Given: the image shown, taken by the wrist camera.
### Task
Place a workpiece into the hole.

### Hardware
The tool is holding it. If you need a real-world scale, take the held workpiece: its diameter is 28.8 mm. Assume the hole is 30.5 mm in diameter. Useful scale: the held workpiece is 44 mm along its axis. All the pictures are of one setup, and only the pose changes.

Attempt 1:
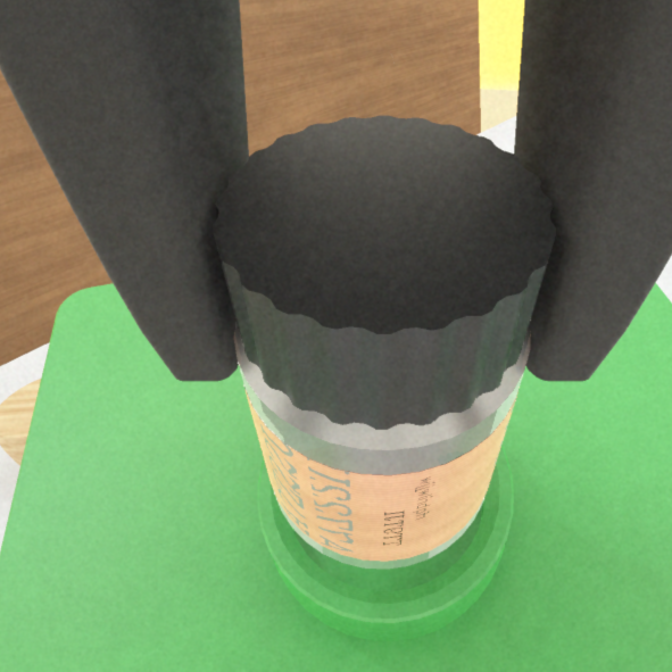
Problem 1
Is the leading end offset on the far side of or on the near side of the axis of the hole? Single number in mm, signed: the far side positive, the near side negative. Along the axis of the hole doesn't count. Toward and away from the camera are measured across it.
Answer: -2.8

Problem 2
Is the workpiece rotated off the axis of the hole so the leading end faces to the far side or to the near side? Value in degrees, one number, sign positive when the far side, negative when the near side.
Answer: 0
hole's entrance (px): (384, 476)
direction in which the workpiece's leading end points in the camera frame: [0.00, 0.72, 0.70]

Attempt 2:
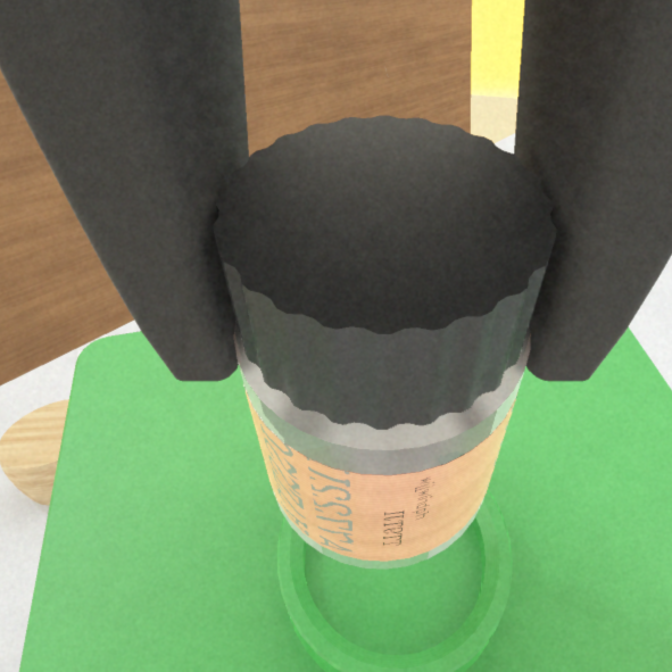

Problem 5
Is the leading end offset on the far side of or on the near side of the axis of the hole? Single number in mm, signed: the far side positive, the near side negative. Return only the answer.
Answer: 1.2

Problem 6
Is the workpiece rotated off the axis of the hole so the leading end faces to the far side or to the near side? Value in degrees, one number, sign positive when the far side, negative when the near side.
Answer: 0
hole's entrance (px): (394, 543)
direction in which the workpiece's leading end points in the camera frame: [0.00, 0.72, 0.70]

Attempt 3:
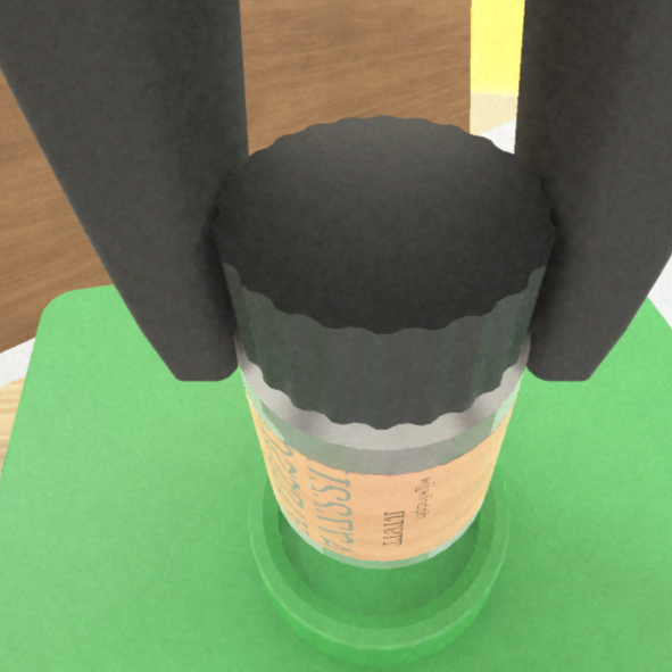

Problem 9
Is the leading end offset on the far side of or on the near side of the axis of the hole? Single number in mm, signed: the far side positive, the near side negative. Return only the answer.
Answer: 0.0

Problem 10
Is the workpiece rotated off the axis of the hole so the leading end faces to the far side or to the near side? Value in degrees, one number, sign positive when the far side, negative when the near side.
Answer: 0
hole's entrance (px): (378, 495)
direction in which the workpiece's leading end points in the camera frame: [0.00, 0.72, 0.70]

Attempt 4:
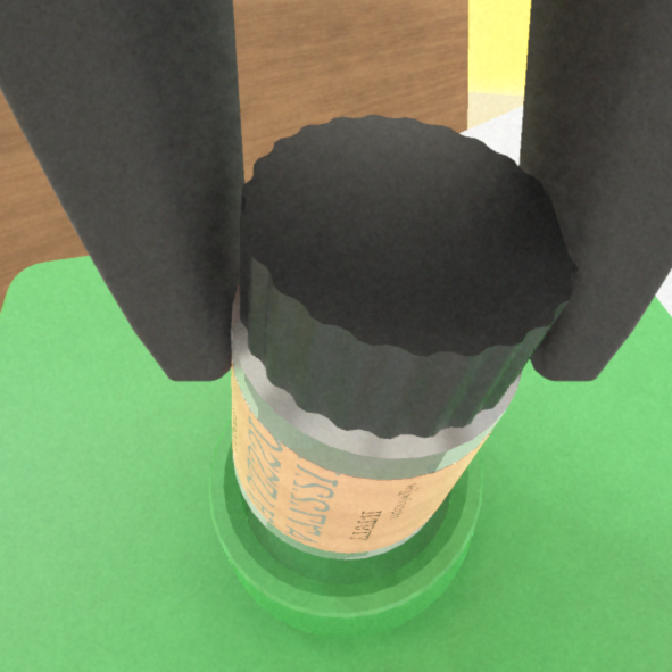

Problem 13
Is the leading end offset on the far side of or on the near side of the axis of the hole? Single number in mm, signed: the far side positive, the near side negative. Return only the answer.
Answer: -0.4

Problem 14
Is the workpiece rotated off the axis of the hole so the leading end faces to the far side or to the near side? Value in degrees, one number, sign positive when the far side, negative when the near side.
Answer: 4
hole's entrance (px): (346, 462)
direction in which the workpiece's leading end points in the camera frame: [-0.17, 0.67, 0.72]
